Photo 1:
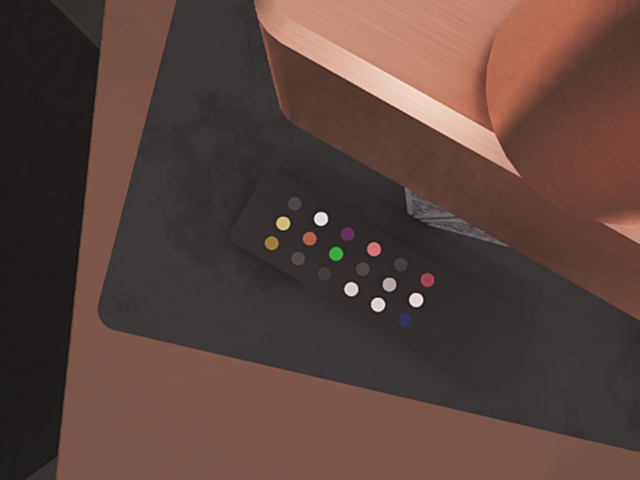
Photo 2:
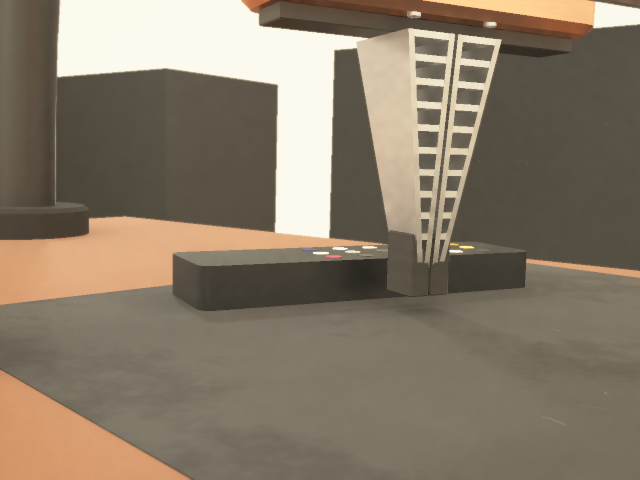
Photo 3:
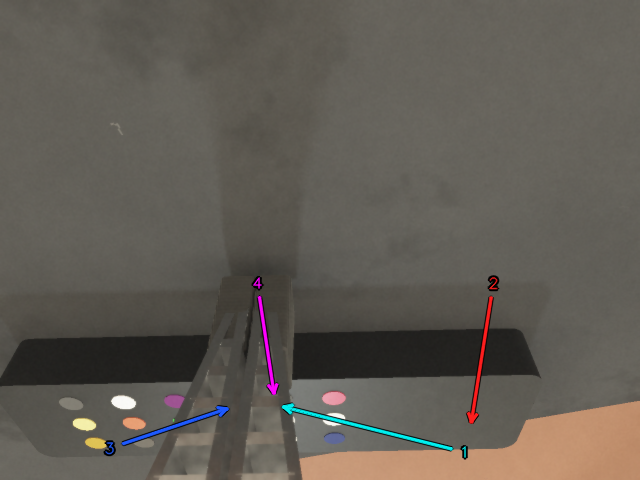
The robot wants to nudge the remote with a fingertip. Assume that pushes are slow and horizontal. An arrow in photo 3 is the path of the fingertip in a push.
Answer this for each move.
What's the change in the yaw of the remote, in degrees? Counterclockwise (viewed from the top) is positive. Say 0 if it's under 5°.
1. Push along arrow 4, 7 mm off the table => 0
